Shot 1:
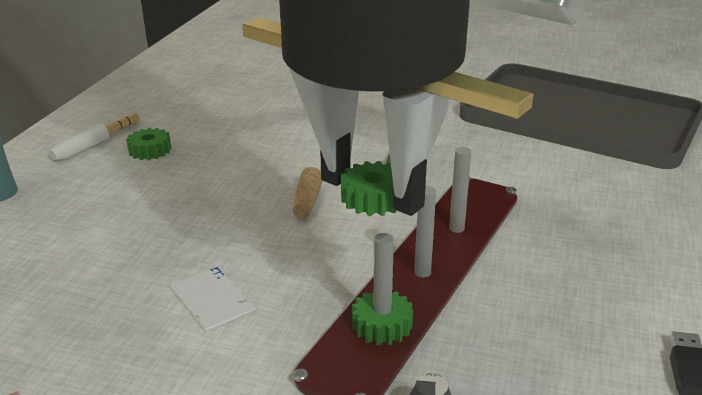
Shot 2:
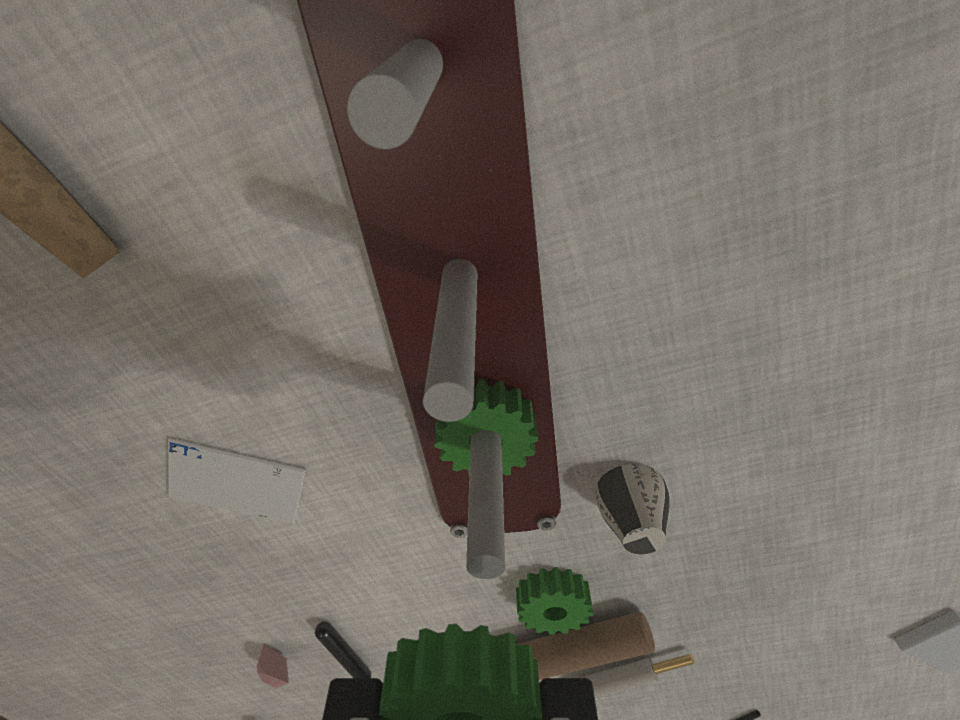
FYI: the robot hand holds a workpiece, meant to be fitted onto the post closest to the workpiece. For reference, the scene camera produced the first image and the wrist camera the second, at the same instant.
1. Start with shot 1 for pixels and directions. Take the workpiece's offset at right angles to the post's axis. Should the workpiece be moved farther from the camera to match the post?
No
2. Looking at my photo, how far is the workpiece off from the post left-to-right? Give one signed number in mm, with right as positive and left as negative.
-4.5 mm
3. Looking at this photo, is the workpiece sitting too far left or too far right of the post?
It's sitting too far left.
